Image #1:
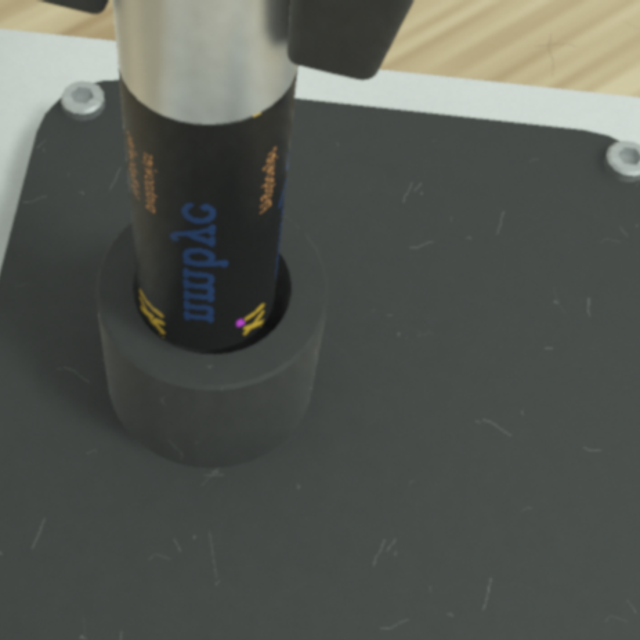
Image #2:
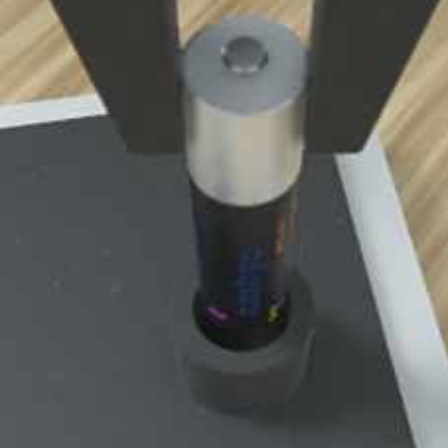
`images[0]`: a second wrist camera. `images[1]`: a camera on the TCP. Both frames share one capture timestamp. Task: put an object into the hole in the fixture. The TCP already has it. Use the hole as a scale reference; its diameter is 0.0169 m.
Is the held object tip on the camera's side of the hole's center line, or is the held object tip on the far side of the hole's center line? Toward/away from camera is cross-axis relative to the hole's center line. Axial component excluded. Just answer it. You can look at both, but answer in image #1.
camera's side
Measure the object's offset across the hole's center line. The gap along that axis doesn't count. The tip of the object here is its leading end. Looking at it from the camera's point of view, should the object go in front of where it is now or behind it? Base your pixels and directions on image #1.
behind
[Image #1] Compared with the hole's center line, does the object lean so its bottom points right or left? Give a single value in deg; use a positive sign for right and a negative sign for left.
0
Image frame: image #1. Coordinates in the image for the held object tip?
[206, 292]
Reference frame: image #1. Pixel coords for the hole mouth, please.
[212, 285]
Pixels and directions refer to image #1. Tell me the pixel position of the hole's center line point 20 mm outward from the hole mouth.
[214, 166]
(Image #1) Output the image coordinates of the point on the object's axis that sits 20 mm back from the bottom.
[207, 171]
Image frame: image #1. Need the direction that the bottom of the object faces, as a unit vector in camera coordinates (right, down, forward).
[0.00, 0.46, 0.89]
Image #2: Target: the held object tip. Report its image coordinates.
[242, 294]
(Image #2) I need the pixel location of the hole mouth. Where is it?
[242, 307]
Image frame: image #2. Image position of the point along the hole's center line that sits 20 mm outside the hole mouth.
[242, 239]
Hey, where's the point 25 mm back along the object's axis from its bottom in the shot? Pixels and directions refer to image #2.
[243, 204]
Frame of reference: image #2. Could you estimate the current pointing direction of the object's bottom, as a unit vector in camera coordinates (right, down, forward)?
[0.00, 0.38, 0.92]
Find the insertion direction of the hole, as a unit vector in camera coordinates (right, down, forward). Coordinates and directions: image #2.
[0.01, 0.39, 0.92]
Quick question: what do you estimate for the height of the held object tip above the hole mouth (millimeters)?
1.1
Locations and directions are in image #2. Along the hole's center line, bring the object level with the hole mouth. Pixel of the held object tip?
[242, 298]
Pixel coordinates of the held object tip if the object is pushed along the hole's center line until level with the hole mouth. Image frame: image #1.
[206, 298]
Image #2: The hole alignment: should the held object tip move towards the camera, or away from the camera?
towards
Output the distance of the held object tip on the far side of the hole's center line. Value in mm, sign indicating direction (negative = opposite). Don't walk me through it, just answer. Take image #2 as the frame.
1.7
